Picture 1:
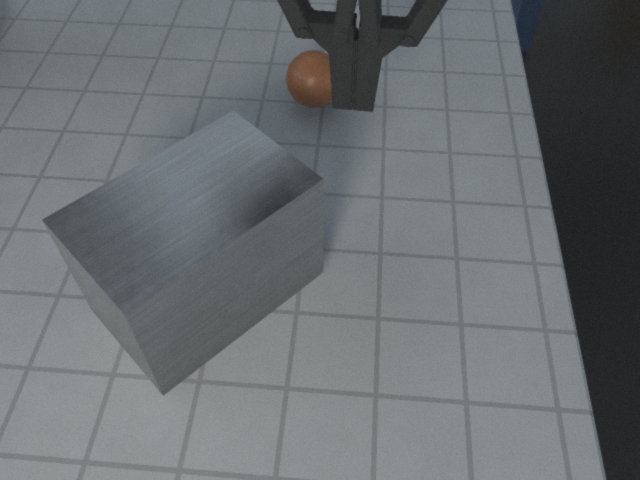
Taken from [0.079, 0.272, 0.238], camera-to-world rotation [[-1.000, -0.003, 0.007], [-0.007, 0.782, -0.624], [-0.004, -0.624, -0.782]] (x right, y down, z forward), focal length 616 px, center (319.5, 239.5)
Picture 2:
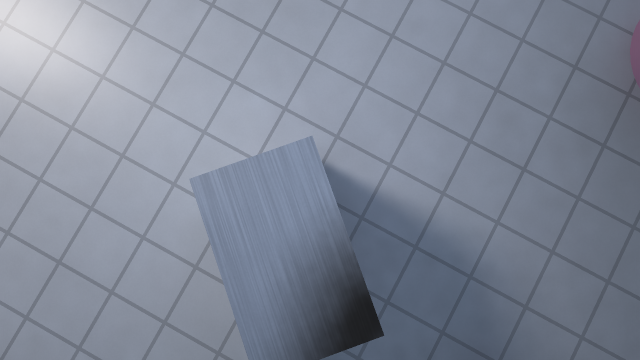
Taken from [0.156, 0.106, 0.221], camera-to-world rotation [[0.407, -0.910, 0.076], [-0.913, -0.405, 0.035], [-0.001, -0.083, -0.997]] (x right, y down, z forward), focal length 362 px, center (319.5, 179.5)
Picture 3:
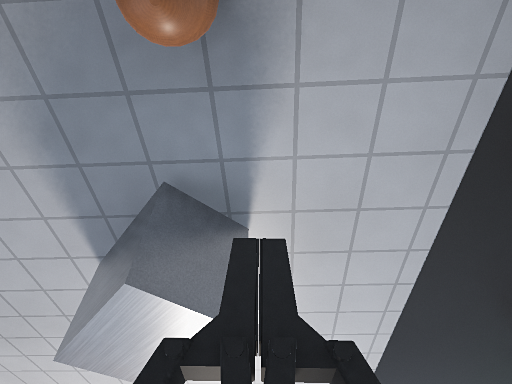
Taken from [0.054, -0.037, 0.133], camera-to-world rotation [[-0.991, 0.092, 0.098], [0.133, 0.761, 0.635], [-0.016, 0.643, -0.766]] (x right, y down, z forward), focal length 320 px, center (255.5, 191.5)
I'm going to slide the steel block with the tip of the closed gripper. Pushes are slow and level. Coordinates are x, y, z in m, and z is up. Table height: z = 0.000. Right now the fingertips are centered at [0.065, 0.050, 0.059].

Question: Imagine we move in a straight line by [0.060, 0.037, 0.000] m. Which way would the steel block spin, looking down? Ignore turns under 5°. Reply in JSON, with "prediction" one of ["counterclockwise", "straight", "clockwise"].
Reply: {"prediction": "counterclockwise"}
